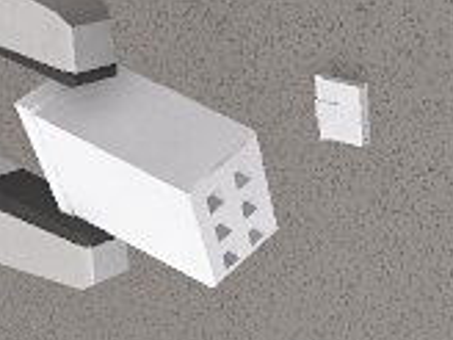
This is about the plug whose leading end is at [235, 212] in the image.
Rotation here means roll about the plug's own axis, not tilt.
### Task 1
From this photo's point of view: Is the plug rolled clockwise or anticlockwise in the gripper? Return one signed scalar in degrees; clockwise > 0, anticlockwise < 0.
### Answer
-19
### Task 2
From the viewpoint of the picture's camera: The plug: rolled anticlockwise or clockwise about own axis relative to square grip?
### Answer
Anticlockwise
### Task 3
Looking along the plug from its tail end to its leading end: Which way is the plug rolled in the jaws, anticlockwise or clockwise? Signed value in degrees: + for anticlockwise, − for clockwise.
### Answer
-19
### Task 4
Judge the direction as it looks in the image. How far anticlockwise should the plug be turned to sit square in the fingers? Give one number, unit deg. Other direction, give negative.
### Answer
-19
